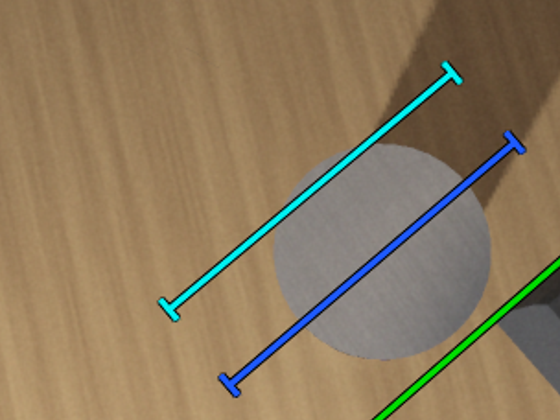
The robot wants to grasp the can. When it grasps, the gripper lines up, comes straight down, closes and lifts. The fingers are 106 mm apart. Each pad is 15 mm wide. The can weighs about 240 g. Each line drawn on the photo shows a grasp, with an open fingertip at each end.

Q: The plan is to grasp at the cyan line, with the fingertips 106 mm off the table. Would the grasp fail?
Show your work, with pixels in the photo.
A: Open fingertips: [168, 309] and [452, 72]
Way in: clear.
The fingers overlap it by 28 mm from their tips.
They meet a corner or a slope.
That's too steep for friction to hold.
Answer: Yes
